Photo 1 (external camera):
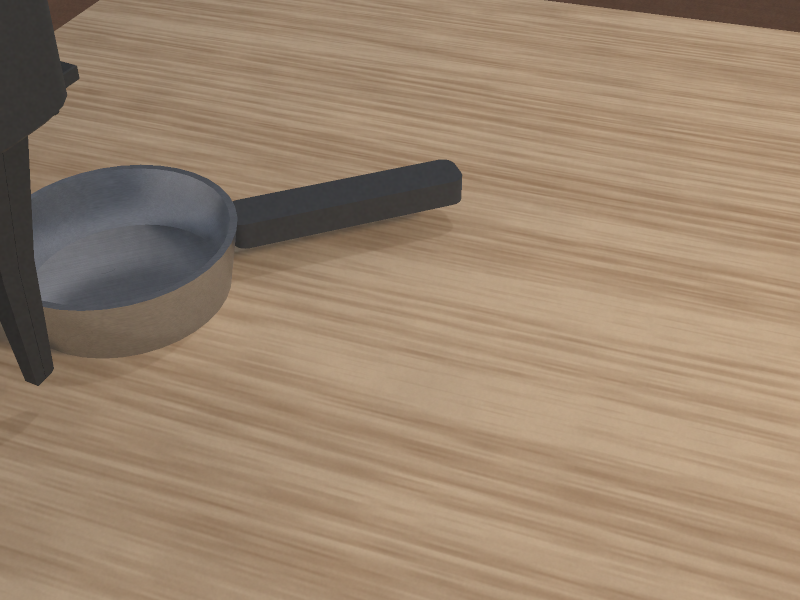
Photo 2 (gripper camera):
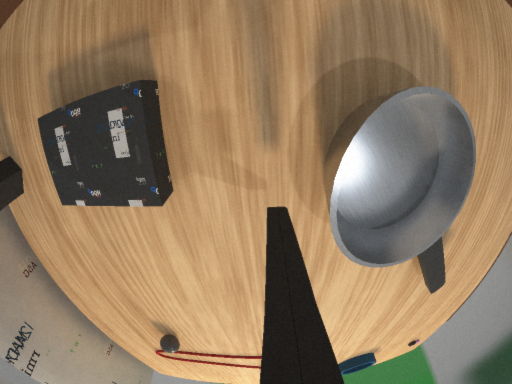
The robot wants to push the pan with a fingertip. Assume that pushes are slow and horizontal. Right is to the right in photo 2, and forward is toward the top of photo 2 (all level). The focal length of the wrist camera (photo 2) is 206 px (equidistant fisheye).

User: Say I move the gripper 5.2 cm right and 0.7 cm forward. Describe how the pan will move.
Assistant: It slides along with almost no turn.

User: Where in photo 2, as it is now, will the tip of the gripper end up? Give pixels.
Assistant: (365, 198)

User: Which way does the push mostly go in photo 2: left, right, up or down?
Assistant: right

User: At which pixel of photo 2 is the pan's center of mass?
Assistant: (405, 189)
